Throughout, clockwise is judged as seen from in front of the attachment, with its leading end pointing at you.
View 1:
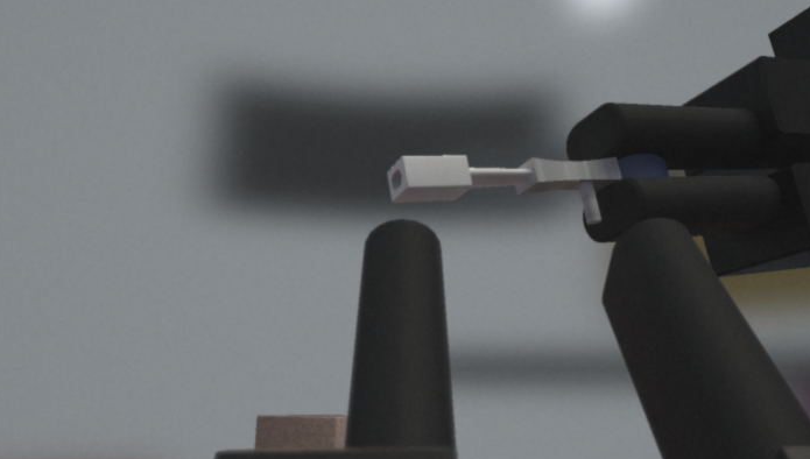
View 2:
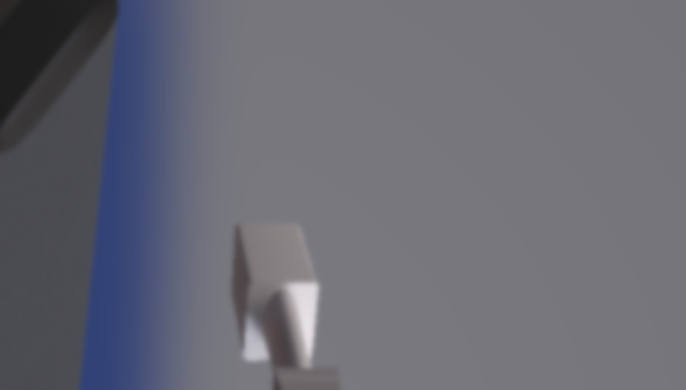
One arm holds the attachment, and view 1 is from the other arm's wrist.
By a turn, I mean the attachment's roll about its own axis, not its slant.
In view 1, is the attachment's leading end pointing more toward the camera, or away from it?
toward
